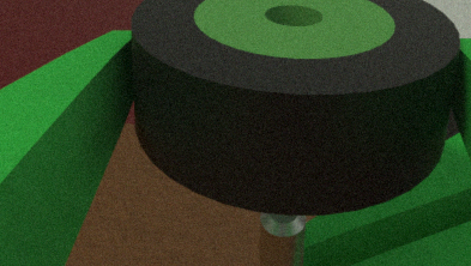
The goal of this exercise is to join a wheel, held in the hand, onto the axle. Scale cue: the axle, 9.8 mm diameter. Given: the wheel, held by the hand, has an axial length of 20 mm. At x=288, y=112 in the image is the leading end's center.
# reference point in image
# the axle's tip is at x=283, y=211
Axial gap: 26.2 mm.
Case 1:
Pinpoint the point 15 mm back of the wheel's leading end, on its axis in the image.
x=292, y=39

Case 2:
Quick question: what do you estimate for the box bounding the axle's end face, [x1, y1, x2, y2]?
[268, 199, 298, 223]

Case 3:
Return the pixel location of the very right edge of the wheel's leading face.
x=439, y=122

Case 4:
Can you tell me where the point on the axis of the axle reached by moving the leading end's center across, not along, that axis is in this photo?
x=288, y=111

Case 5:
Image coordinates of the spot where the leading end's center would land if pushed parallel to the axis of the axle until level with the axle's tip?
x=283, y=212

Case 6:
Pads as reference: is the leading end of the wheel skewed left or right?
Left

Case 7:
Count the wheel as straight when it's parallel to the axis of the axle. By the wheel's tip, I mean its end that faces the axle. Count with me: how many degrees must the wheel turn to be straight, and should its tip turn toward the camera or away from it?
7.3 degrees, away from the camera.

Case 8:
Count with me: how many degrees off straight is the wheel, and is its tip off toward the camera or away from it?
7.3 degrees, toward the camera.
